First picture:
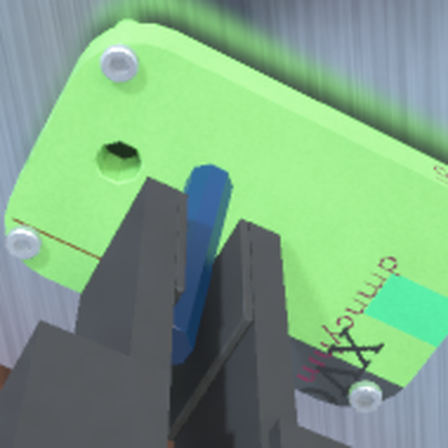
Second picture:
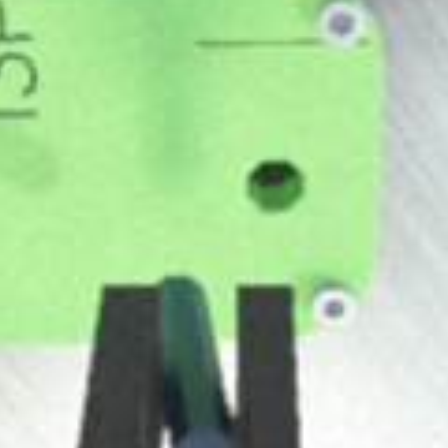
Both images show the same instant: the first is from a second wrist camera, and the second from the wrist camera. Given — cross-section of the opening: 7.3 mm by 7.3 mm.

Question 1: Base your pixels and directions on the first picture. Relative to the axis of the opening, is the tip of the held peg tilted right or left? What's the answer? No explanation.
Right

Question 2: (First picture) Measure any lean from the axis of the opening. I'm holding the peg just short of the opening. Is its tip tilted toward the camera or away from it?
Toward the camera.

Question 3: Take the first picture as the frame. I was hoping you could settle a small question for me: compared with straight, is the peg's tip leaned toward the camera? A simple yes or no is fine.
Yes
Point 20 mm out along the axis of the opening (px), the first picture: (101, 229)
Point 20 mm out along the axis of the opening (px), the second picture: (286, 257)
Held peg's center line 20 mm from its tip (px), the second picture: (190, 374)
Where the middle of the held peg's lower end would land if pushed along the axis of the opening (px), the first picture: (214, 148)

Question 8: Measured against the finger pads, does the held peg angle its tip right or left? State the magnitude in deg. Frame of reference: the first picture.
6 degrees right
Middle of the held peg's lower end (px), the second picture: (177, 299)
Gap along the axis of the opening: 11 mm
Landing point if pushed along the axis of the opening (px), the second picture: (177, 259)
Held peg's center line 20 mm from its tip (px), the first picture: (188, 259)
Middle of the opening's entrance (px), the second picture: (274, 185)

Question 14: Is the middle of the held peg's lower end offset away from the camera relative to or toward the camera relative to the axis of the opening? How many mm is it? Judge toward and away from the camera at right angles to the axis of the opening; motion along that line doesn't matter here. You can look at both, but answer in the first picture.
6 mm toward

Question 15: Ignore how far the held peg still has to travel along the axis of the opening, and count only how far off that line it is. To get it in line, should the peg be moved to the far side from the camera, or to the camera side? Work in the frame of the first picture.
To the far side from the camera, 6 mm.
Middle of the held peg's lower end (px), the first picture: (209, 182)
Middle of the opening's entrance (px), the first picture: (118, 163)
